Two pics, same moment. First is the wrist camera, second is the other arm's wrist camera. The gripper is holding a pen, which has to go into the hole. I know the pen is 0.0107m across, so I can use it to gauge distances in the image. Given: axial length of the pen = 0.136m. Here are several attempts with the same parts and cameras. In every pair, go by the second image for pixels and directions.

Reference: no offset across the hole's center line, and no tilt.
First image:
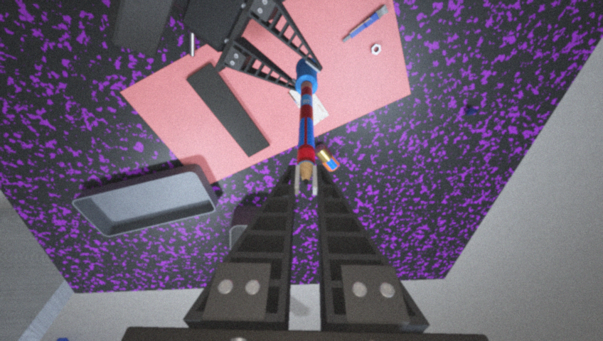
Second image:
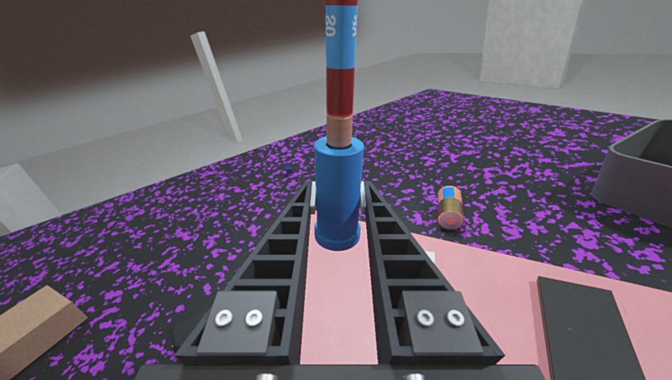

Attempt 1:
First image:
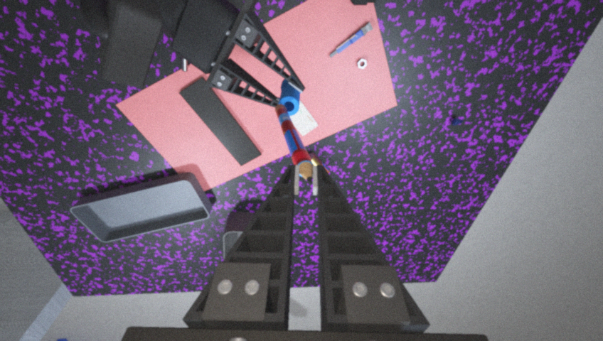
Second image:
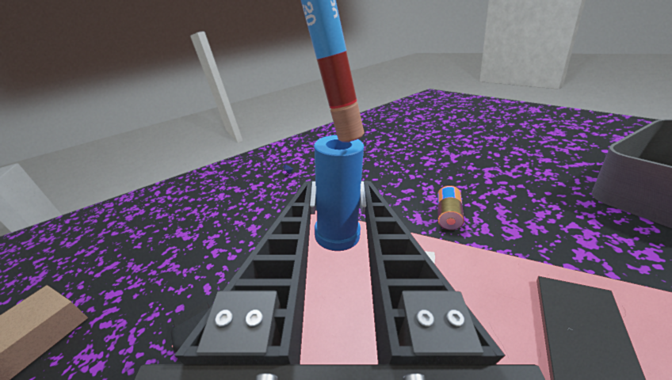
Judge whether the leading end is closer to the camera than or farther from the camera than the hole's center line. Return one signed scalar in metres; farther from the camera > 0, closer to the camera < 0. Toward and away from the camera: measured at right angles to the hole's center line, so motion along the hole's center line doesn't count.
-0.0065
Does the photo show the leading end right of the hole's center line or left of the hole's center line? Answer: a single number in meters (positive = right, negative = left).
0.0050
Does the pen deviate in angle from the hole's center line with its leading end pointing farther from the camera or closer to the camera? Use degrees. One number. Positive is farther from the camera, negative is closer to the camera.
-3
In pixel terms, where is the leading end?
[351, 137]
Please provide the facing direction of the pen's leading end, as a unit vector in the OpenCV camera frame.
[0.25, 0.85, 0.47]

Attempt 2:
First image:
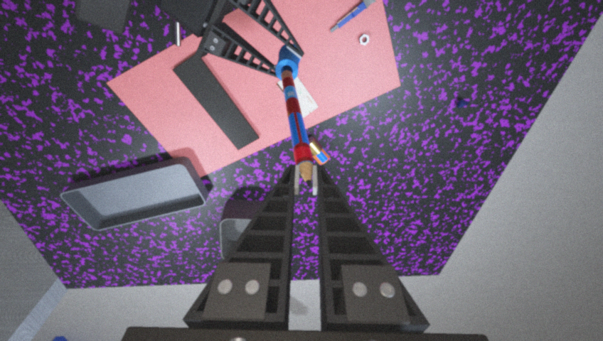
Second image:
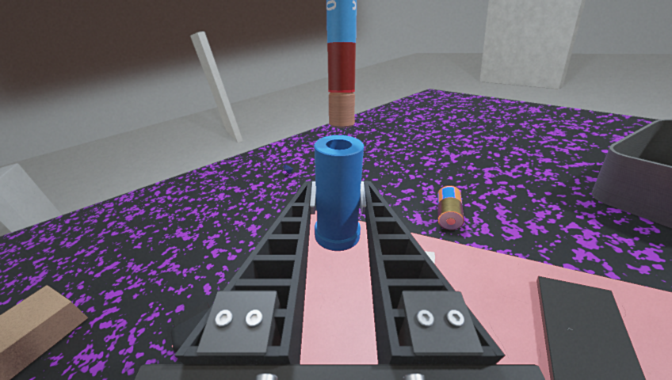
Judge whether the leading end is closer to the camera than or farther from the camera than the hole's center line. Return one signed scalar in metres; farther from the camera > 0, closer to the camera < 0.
0.0011
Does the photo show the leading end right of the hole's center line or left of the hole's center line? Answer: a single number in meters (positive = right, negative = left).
0.0009
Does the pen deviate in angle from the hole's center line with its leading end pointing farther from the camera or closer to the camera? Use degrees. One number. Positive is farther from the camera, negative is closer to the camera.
-10
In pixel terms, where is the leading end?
[341, 126]
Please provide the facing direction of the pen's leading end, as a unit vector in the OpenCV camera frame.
[0.01, 0.92, 0.39]
